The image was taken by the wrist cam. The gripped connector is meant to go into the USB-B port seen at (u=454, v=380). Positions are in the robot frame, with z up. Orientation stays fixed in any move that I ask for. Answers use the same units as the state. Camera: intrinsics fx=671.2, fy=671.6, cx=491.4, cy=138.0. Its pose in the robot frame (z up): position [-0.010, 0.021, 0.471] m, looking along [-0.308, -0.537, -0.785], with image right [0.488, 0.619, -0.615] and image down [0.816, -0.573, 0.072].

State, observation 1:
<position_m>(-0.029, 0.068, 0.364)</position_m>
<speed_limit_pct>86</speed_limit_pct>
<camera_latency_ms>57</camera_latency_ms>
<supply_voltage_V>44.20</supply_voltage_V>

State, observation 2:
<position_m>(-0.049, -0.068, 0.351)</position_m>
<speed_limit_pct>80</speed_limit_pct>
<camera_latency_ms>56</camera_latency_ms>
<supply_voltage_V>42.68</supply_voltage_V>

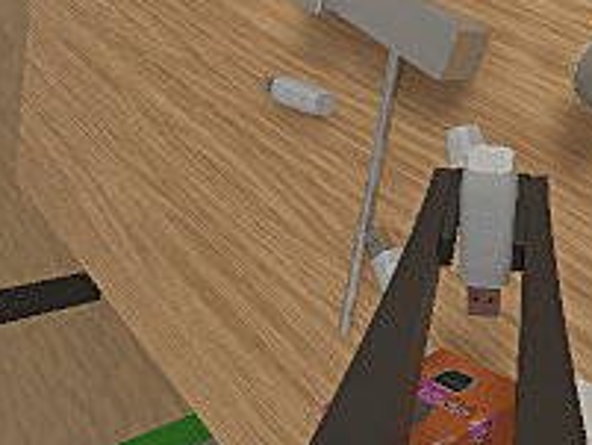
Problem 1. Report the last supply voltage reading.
42.68 V

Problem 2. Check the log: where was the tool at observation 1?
(-0.029, 0.068, 0.364)
